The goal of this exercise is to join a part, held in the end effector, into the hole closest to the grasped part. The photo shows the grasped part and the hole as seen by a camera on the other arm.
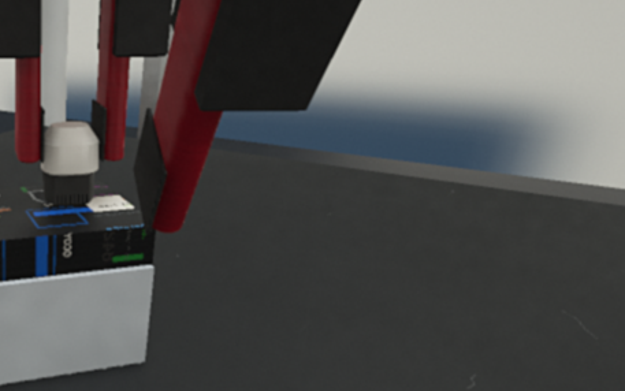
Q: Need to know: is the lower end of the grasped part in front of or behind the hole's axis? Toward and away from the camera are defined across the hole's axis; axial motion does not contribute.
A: in front
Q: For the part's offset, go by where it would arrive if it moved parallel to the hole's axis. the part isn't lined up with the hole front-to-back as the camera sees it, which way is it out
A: forward, toward the camera
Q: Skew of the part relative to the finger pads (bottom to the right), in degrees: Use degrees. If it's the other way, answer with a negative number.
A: 1
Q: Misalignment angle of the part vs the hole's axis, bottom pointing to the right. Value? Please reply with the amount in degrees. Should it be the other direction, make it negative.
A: 1
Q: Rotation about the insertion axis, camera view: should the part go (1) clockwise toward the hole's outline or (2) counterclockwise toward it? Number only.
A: 2
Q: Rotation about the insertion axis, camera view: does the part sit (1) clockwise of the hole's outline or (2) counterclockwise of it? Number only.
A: 1
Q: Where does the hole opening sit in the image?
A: (58, 195)
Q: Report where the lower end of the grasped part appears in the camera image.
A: (69, 198)
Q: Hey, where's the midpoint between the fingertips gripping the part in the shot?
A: (67, 155)
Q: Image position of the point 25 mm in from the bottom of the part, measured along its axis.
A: (69, 136)
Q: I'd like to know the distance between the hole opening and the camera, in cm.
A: 22.3 cm
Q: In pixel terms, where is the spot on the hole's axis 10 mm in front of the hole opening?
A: (59, 172)
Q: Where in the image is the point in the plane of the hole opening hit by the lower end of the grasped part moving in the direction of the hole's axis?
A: (68, 201)
